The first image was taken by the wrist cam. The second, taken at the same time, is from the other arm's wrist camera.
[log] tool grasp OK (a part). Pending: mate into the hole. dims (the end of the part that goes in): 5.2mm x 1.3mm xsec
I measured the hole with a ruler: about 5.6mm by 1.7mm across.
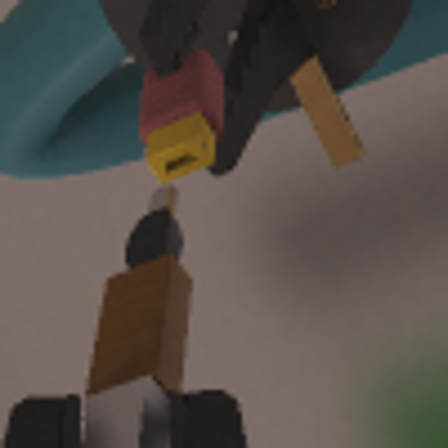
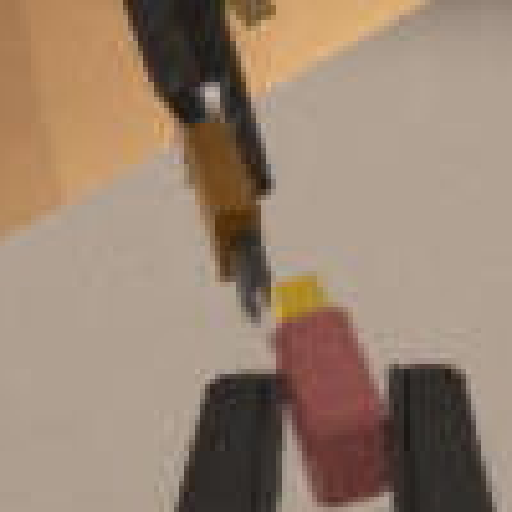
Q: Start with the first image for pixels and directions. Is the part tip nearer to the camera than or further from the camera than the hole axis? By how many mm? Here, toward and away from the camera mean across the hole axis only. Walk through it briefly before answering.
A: The first image: tip at [162, 189], hole at [180, 162]
The second image: tip at [273, 342], hole at [297, 306]
Let g be the gap along the axis, d the offset away from the first image's camera, and s the offset to the right in the first image
s ≈ -2.5 mm
In the first image it looks 4.3 mm out along the axis: 0.59 g + 0.81 d + 0.01 s = 4.3
In the second image it looks -2.8 mm out along the axis: 0.69 g - 0.26 d + 0.67 s = -2.8
Solving: g = 0.3 mm, d = 5.1 mm
Final answer: 5.1 mm further

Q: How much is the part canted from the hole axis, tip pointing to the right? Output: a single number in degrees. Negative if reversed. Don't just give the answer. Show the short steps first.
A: Tip at [162, 189]
30 mm back along its center line: [141, 334]
If it were straight, that would be at [153, 329]
The difference has a component of 11.7 px to the left
At about 7.64 px/mm, that's 11.7 / 7.64 = 1.5 mm
Its back end leans asin(1.5 / 30) = 3° that way, so its tip points to the right
Final answer: +3
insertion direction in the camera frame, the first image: [0.03, -0.54, 0.84]
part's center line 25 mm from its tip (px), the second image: [232, 221]
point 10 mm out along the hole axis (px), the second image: [277, 252]
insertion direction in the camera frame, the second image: [0.27, 0.47, -0.84]
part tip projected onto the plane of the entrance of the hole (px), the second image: [274, 343]
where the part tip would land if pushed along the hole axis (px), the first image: [162, 188]
